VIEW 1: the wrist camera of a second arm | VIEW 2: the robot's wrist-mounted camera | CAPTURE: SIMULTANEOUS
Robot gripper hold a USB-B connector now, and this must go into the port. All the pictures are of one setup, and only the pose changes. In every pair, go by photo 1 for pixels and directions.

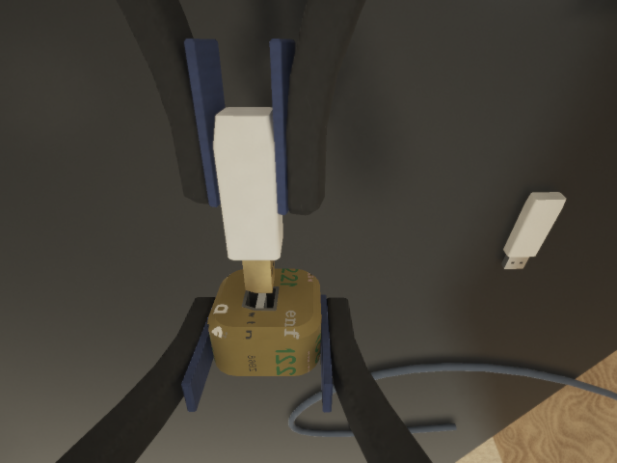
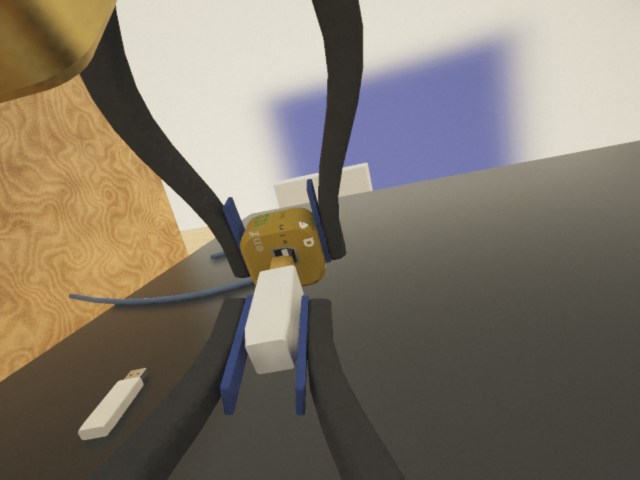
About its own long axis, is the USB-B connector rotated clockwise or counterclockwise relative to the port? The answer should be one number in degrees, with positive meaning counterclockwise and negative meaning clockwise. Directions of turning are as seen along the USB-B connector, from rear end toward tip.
0
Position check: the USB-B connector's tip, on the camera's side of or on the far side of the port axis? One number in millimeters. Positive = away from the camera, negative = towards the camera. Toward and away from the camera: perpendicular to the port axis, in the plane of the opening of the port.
0
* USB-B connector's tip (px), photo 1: (260, 284)
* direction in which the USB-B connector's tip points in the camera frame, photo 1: [0.00, 0.88, 0.48]
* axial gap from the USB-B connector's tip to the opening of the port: 5 mm

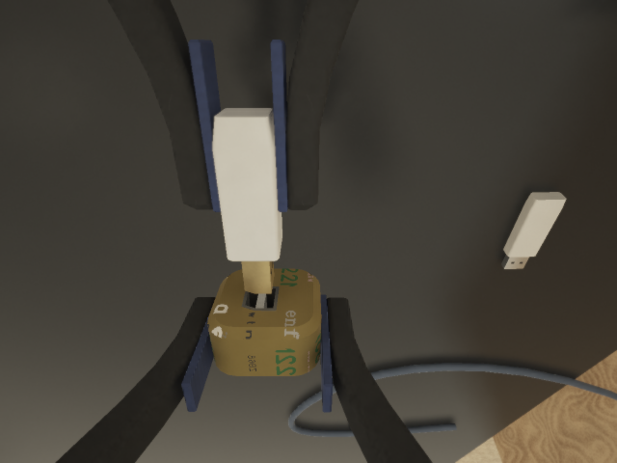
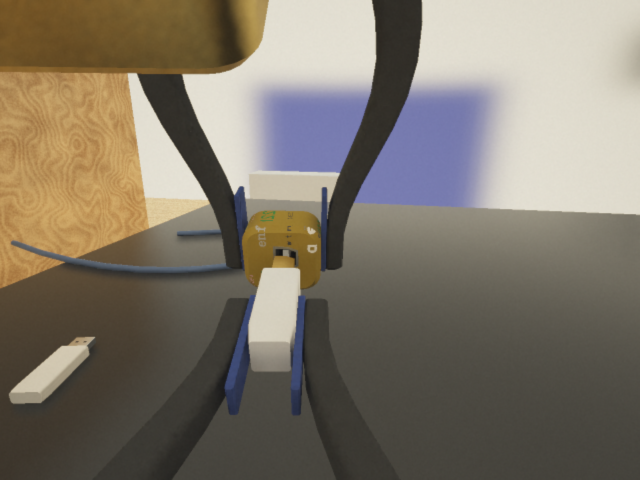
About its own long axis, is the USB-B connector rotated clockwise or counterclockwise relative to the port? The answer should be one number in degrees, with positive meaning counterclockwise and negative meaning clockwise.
0
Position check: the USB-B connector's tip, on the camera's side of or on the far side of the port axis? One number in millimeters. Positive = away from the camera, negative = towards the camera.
0
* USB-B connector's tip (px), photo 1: (259, 285)
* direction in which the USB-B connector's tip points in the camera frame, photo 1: [0.00, 0.87, 0.49]
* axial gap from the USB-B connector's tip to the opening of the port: 5 mm

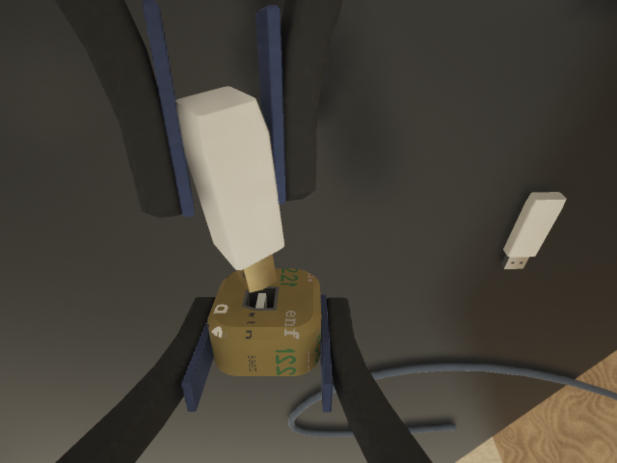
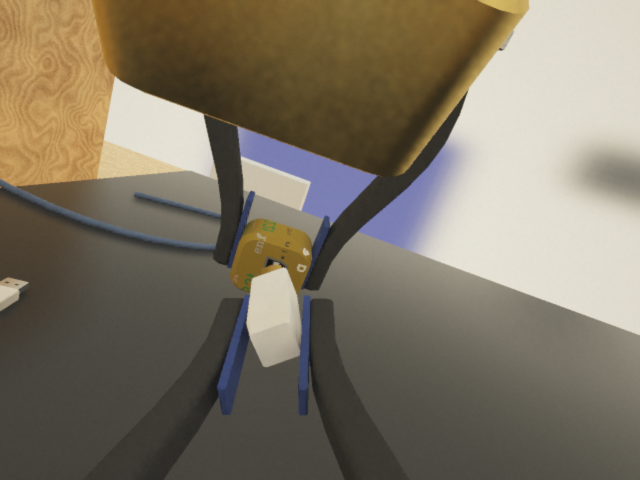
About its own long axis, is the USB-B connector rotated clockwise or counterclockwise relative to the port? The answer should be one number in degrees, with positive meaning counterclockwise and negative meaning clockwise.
+37
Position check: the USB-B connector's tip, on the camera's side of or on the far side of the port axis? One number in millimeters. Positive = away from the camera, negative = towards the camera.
-4
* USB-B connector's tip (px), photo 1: (257, 279)
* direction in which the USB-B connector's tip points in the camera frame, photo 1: [0.06, 0.76, 0.64]
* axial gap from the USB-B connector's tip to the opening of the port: 10 mm

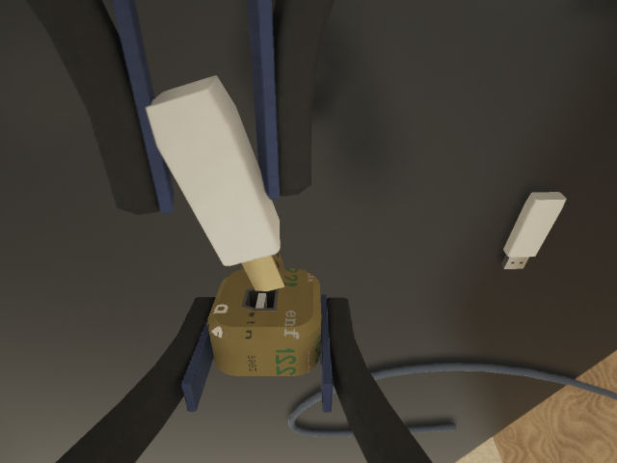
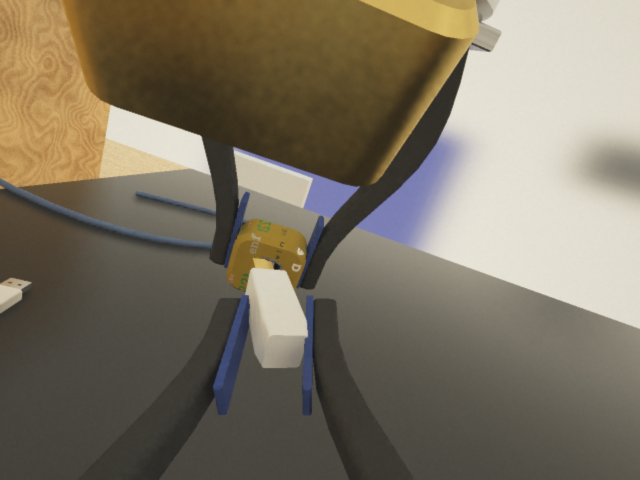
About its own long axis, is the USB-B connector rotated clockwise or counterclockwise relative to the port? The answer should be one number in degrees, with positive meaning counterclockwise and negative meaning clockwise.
+4
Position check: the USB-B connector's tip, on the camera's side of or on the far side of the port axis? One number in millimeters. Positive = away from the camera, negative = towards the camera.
-8
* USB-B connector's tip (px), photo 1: (270, 279)
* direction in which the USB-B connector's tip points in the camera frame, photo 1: [0.25, 0.77, 0.58]
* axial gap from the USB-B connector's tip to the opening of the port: 12 mm

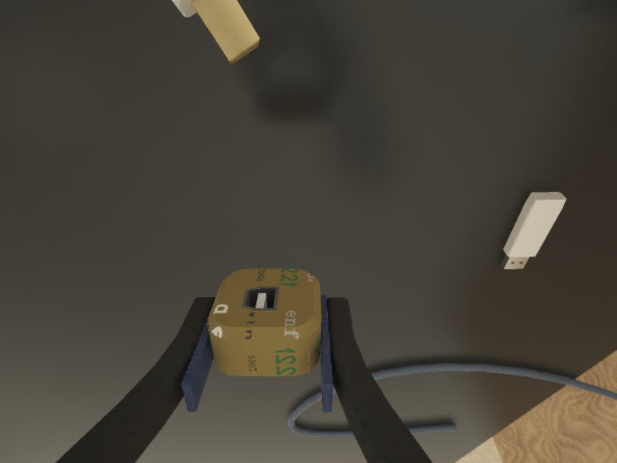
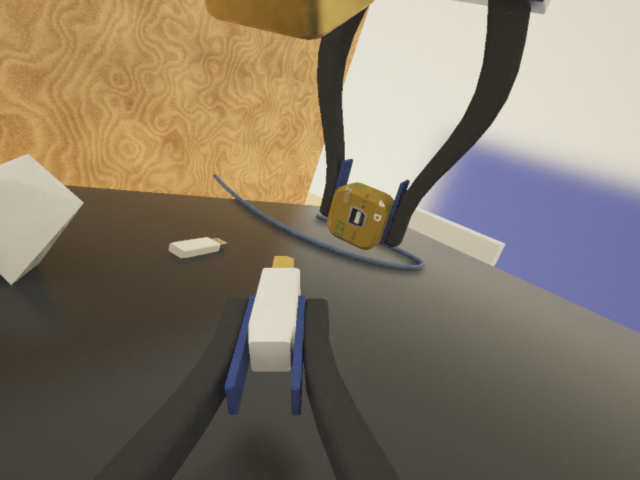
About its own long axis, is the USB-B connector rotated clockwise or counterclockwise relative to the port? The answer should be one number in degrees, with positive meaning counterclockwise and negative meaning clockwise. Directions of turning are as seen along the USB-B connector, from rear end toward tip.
+12
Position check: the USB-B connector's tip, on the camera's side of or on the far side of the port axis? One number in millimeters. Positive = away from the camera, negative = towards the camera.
+5
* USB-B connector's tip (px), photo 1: (245, 53)
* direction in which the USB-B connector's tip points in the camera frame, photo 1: [0.53, 0.75, 0.39]
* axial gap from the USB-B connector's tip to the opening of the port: 61 mm
